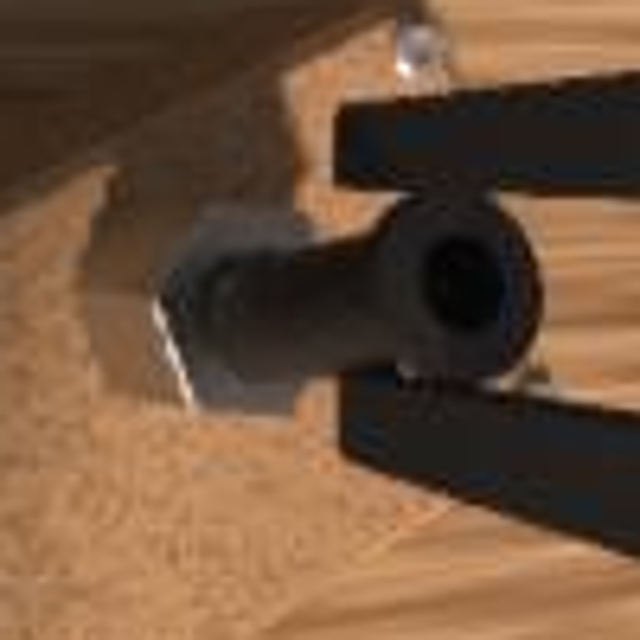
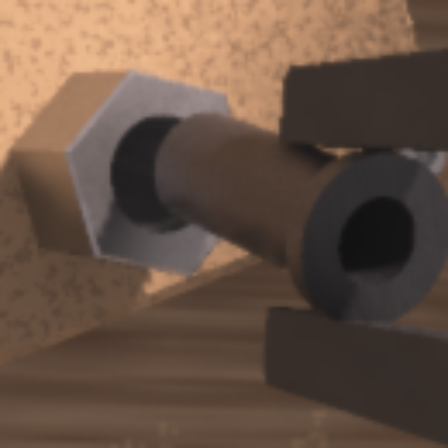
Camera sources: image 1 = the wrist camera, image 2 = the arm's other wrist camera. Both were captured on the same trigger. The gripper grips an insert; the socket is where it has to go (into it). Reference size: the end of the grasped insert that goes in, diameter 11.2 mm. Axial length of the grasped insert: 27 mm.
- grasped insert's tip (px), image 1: (260, 324)
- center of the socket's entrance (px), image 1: (253, 309)
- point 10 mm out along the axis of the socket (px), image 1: (326, 318)
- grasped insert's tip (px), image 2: (204, 167)
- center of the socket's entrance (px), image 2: (163, 174)
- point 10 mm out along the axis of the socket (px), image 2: (215, 177)
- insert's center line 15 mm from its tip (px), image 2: (294, 205)
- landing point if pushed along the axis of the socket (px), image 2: (184, 166)
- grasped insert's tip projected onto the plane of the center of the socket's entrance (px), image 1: (232, 321)
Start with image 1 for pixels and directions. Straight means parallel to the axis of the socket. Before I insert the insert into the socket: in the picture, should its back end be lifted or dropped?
Dropped
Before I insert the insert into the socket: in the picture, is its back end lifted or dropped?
Lifted
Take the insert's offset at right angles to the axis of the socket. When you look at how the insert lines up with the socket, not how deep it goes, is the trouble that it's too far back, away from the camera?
No
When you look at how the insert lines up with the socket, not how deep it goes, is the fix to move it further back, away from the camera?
Yes
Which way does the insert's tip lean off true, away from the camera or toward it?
Away
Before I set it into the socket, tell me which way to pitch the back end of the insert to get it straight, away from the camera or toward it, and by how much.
Away from the camera by 5°
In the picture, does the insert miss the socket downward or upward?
It misses downward in the picture.
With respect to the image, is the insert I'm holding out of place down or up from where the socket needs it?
down
